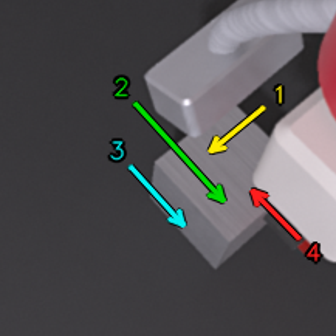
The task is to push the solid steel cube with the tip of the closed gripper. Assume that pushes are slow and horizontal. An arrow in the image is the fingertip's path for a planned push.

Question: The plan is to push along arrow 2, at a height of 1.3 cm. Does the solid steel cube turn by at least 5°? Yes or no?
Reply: No
